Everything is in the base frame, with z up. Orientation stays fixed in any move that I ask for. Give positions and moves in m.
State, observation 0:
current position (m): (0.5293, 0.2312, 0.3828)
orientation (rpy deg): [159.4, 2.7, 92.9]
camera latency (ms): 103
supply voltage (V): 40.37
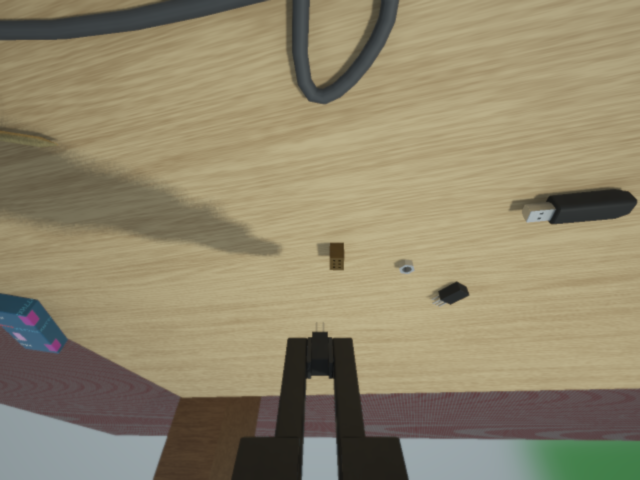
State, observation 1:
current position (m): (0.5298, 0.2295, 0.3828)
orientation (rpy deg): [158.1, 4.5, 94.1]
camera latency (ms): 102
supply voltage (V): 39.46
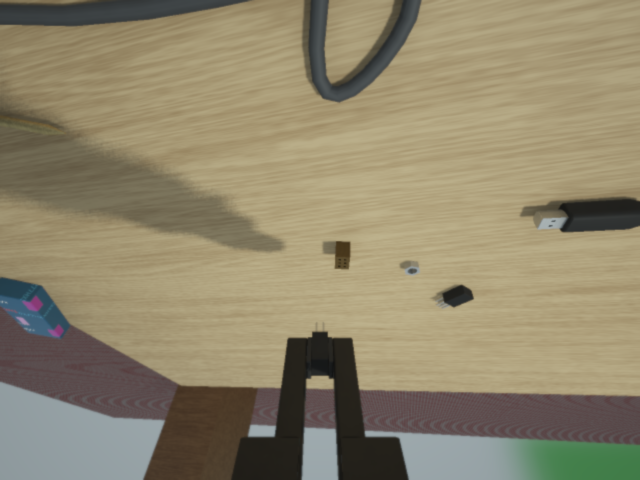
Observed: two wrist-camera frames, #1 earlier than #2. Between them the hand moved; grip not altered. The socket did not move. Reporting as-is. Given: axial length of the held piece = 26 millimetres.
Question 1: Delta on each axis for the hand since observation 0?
(0.0005, -0.0017, 0.0000)
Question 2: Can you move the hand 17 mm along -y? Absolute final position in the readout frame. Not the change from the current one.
(0.5298, 0.2125, 0.3828)
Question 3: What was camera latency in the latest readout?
102 ms
